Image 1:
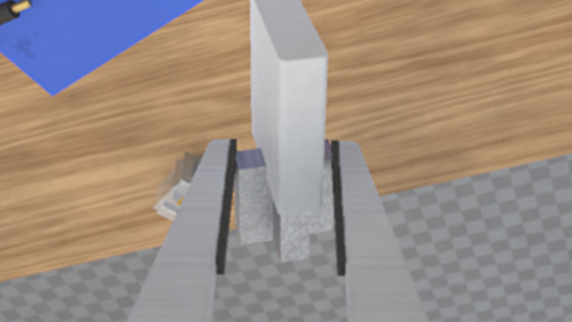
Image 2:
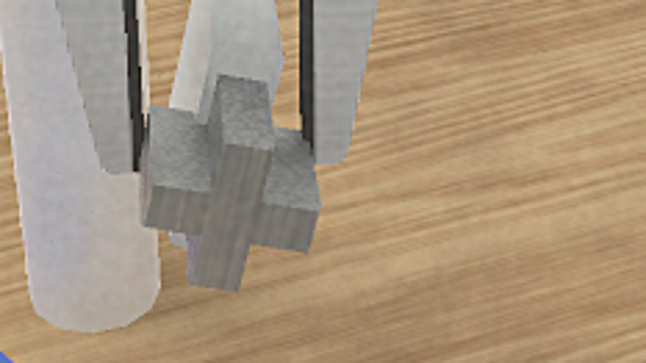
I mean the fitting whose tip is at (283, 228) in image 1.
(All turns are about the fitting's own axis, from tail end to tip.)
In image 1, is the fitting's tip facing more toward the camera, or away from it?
Away
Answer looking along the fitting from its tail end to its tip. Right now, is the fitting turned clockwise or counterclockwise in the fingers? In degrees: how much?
Counterclockwise, 13.7°
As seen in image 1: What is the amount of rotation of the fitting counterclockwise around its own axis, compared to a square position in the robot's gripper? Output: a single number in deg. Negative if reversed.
+13.7
